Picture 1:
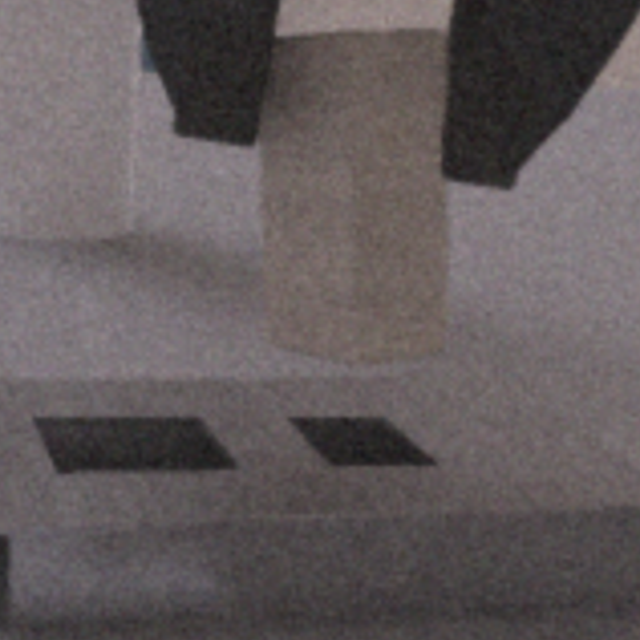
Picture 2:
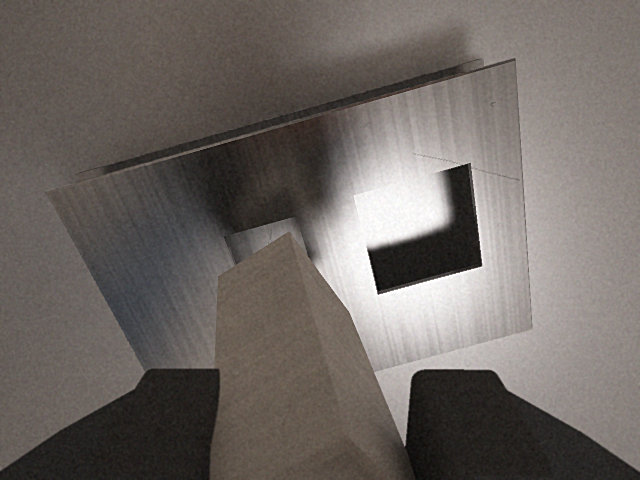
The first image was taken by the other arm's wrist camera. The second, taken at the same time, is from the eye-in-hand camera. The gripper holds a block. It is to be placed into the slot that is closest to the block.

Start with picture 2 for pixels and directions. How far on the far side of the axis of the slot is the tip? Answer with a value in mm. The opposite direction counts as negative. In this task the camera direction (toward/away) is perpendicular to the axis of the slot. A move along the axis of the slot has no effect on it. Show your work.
Picture 2: tip at [287, 293], slot at [275, 273]
Picture 1: tip at [353, 351], slot at [359, 440]
Let g be the gap along the axis, d the offset away from picture 2's camera, and s the offset to the right in picture 2
s ≈ 2.3 mm
In picture 2 it looks 3.8 mm out along the axis: 0.46 g + 0.89 d - 0.02 s = 3.8
In picture 1 it looks 12.3 mm out along the axis: 0.96 g + 0.29 d - 0.02 s = 12.3
Solving: g = 13.7 mm, d = -2.8 mm
So: -2.8

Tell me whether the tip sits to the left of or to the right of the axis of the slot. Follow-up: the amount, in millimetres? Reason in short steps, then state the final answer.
Tip at [287, 293], slot at [275, 273]
Gap along the axis ≈ 13.7 mm
Pushed straight in, it lands at [286, 261]
Its miss has a component of 10.3 px to the right
Scale that way ≈ 4.56 px/mm
Offset = 10.3 / 4.56 = 2.3 mm
So: 2.3 mm right

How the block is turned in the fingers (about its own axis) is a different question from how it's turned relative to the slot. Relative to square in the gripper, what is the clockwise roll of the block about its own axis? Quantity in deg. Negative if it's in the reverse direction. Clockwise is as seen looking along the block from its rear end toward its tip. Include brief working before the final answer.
Across its tip, its midline runs from [257, 311] to [317, 274]
Square in the fingers, that would run from [251, 297] to [322, 289]
So it's rolled about 31° anticlockwise
So: -31

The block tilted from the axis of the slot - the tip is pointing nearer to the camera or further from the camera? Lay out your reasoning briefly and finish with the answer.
If it were straight, the block would be seen about 30° from end-on
It's seen about 35° from end-on
Its rear end leans 35 - 30 = 5° further from the camera, so its tip points nearer to the camera
So: nearer

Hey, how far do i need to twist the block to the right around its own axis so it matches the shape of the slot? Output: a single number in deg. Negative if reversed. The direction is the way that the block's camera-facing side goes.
17

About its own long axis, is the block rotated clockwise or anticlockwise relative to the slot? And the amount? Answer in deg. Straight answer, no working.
17° anticlockwise

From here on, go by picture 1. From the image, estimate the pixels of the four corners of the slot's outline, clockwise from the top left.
[284, 417], [384, 417], [440, 464], [331, 466]

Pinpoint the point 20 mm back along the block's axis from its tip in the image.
[351, 206]

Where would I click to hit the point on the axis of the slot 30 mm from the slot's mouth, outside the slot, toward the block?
[380, 232]

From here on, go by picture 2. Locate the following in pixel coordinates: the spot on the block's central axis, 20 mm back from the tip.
[303, 369]

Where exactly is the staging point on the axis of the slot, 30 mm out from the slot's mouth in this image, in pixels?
[274, 362]

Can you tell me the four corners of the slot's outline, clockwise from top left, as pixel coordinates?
[223, 236], [295, 216], [323, 306], [257, 324]

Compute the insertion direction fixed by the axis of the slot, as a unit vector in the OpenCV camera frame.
[-0.09, -0.39, 0.92]

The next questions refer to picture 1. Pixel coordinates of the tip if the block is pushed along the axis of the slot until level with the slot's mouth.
[344, 445]

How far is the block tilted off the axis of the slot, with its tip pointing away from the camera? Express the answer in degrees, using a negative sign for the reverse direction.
-4
